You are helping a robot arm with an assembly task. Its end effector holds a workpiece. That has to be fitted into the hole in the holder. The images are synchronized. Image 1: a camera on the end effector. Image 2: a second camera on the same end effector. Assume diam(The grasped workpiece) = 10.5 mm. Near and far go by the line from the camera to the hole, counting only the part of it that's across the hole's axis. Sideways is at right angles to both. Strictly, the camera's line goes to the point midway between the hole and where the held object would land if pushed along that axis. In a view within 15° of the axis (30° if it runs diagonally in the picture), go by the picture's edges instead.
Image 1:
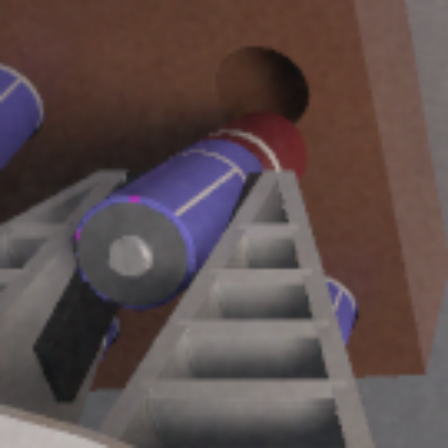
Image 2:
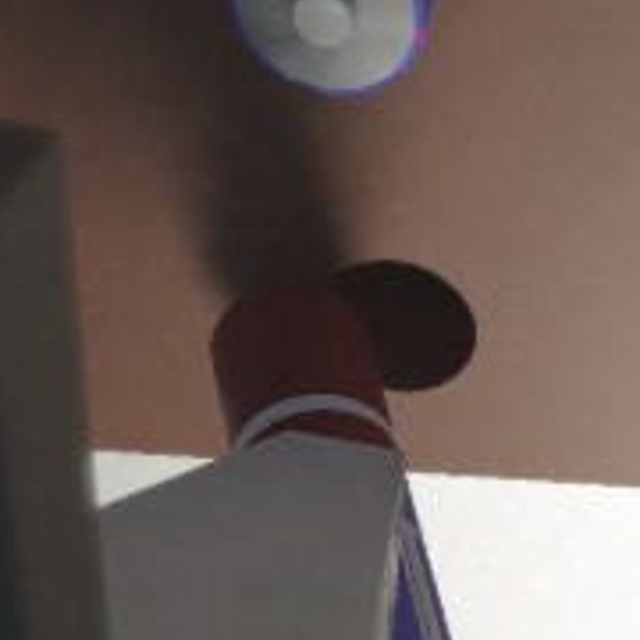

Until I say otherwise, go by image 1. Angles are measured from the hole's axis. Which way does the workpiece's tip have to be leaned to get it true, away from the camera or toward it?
Toward

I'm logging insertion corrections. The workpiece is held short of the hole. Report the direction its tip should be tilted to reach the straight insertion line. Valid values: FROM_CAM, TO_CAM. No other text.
TO_CAM
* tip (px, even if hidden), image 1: (265, 153)

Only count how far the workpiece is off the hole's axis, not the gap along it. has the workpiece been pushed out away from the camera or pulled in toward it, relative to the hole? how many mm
pushed out away from the camera, 5.6 mm

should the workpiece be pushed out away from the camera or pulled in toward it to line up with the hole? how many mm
pulled in toward the camera, 5.6 mm

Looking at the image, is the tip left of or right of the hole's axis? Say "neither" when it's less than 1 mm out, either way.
right

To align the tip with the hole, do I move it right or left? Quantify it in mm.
left, 3.8 mm
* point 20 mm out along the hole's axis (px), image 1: (215, 169)
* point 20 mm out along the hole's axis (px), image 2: (355, 492)
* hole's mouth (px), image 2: (396, 327)
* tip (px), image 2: (289, 344)
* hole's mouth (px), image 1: (262, 89)
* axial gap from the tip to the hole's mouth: 3.7 mm
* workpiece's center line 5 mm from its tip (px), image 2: (299, 385)

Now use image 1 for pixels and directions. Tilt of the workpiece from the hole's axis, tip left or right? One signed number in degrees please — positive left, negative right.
-8.0

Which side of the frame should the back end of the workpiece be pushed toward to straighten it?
Right
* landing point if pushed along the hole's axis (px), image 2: (298, 316)
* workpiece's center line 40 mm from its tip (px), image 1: (148, 242)
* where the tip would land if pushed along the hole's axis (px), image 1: (272, 139)
